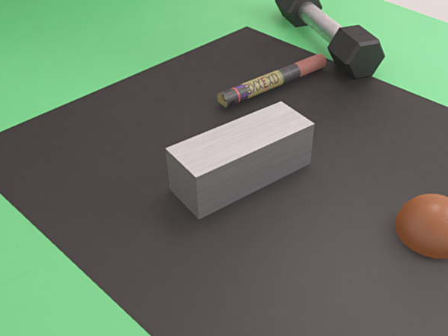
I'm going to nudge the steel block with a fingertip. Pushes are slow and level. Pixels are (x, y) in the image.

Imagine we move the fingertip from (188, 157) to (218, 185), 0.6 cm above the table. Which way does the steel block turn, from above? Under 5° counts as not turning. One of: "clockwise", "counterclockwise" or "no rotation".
counterclockwise
